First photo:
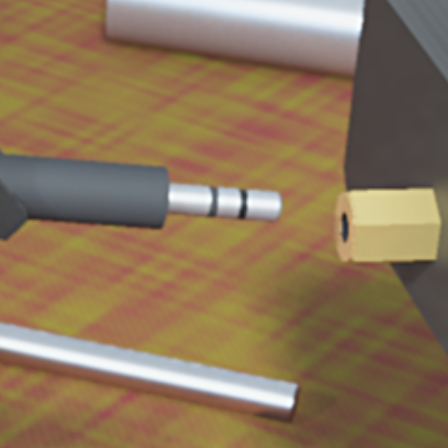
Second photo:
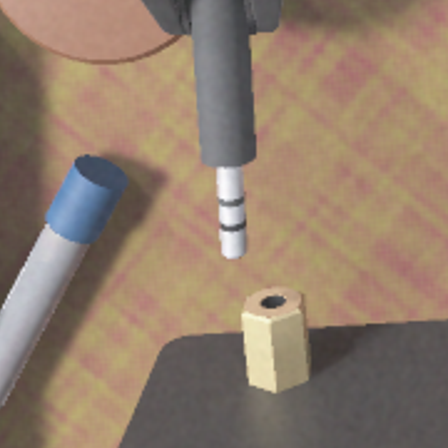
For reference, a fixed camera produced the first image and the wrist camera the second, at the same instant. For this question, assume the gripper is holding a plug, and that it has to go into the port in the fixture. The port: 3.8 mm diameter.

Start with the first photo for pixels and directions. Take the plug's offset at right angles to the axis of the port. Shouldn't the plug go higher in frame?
No
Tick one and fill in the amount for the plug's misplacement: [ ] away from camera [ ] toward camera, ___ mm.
Toward camera, 5.4 mm
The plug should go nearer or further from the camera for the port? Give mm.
Further, 5.4 mm.
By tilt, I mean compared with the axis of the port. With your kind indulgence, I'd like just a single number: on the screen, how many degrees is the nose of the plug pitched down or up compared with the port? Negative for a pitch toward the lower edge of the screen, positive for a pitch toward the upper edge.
-6°
